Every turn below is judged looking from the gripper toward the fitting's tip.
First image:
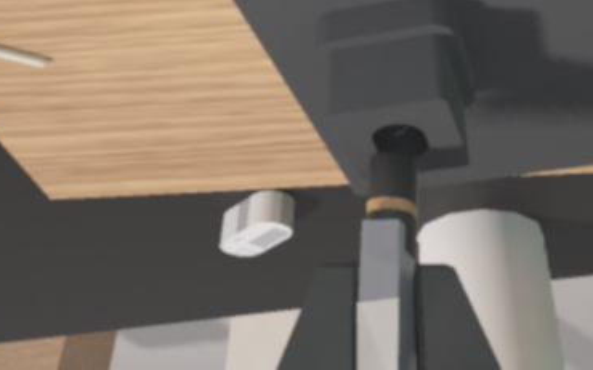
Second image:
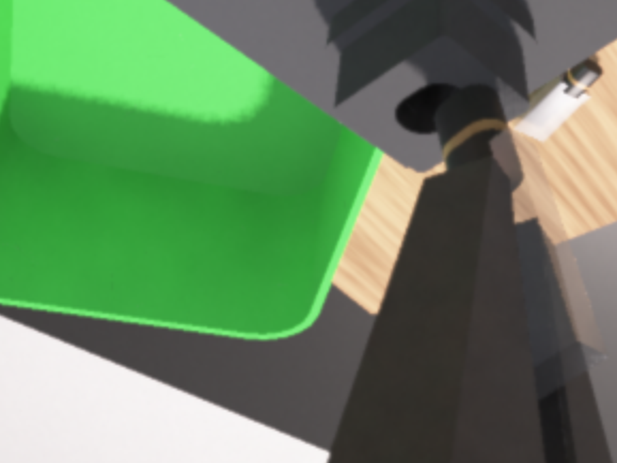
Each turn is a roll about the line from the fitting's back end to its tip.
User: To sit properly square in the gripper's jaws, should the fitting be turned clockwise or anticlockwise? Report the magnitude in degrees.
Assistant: 16.1° clockwise
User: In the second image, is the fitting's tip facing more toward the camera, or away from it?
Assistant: away
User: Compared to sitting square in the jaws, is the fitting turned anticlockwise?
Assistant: yes
